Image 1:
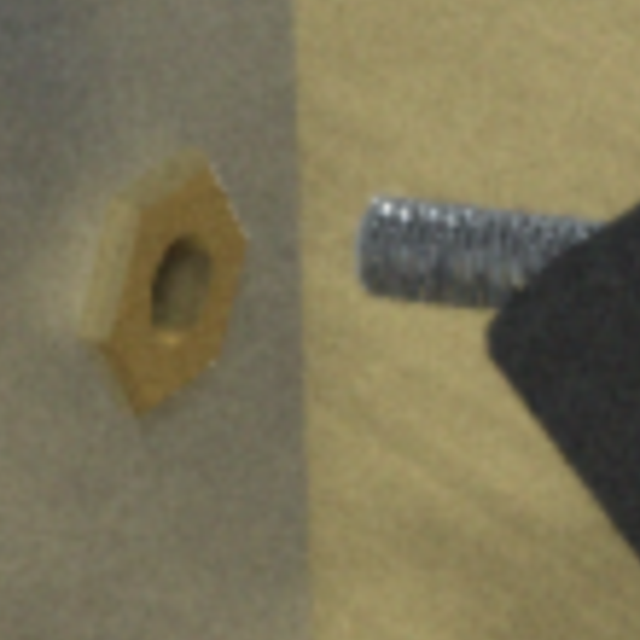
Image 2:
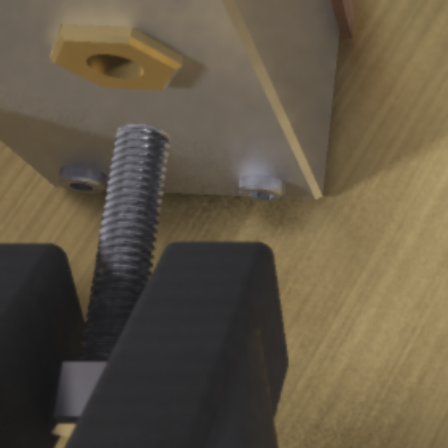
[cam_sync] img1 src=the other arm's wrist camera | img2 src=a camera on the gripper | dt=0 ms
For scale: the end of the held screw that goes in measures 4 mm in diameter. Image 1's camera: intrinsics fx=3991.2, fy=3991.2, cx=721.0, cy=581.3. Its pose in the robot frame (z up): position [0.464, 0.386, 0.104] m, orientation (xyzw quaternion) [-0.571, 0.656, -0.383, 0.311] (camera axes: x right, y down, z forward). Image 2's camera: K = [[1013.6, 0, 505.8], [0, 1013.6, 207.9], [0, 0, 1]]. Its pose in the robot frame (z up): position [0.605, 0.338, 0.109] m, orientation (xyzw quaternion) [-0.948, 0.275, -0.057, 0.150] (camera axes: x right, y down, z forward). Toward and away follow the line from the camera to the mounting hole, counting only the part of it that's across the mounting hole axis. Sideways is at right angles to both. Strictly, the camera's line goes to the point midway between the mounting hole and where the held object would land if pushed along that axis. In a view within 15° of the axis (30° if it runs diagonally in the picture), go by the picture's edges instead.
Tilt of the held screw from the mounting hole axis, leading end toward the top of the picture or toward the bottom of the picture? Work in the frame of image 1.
Down
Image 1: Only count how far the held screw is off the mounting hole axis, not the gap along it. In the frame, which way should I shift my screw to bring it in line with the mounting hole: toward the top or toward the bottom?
bottom
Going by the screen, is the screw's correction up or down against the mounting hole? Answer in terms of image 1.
The correction is down on the screen.
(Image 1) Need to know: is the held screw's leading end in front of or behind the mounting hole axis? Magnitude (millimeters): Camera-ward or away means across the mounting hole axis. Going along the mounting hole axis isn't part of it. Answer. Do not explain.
2.4 mm behind
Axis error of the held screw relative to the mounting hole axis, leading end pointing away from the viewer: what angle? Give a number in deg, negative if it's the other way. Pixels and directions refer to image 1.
0
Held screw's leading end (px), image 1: (377, 245)
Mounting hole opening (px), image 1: (181, 287)
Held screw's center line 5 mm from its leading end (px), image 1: (496, 260)
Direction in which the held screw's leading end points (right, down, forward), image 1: [-0.92, -0.14, 0.37]
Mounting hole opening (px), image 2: (115, 66)
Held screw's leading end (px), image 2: (143, 135)
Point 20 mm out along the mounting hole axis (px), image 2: (70, 316)
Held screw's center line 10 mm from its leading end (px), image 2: (124, 259)
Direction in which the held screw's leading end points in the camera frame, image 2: [-0.01, -0.91, 0.41]
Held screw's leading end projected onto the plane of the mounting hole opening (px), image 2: (156, 59)
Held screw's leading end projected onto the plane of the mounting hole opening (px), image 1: (232, 209)
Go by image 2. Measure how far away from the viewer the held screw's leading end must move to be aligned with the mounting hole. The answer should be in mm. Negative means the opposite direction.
2.9
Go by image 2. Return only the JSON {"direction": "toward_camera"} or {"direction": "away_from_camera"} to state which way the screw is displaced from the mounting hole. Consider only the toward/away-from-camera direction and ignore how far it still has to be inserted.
{"direction": "toward_camera"}
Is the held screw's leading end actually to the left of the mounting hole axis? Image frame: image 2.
No
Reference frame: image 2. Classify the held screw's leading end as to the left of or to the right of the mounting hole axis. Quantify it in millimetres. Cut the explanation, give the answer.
2.9 mm right
